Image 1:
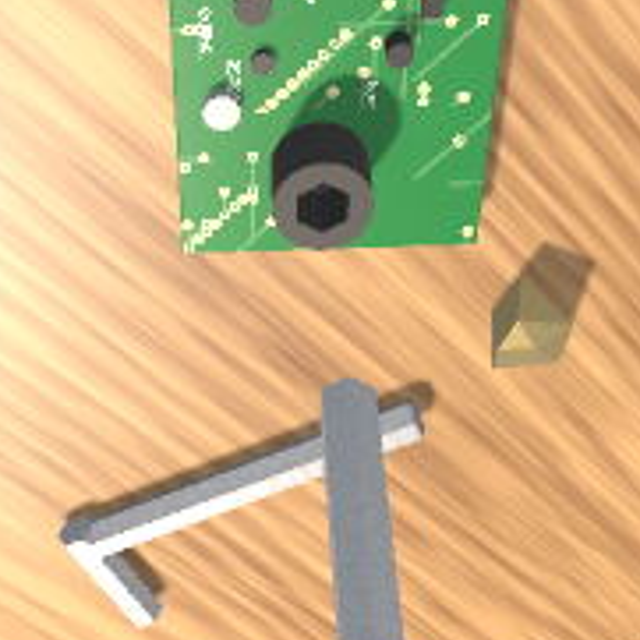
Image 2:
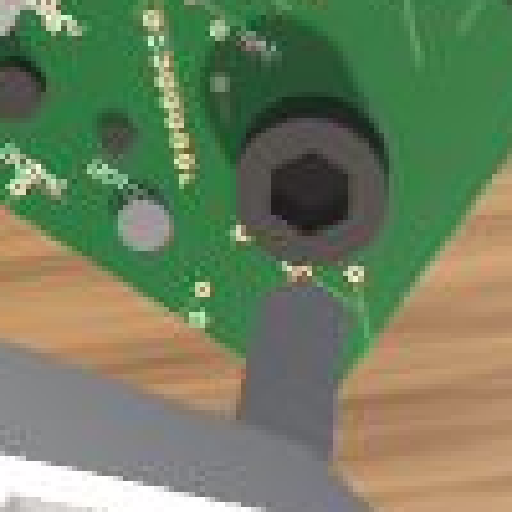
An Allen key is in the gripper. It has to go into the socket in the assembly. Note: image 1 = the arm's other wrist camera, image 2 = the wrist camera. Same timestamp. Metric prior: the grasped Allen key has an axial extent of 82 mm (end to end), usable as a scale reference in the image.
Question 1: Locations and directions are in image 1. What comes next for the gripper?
Roll the Allen key 2.2° anticlockwise, as seen from its tail end. Shift the Allen key 0.9 mm to the left. Then slide it straight in.
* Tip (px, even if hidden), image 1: (347, 397)
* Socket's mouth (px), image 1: (323, 208)
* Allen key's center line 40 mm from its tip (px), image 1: (367, 610)
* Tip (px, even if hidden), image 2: (299, 318)
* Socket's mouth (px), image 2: (310, 193)
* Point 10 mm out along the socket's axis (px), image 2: (306, 219)
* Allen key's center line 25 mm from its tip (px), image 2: (286, 413)
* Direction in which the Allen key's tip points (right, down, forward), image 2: [-0.15, -0.36, 0.92]
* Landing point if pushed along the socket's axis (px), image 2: (315, 187)
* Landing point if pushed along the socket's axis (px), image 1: (328, 208)
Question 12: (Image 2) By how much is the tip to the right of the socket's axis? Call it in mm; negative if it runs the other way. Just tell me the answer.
0.5
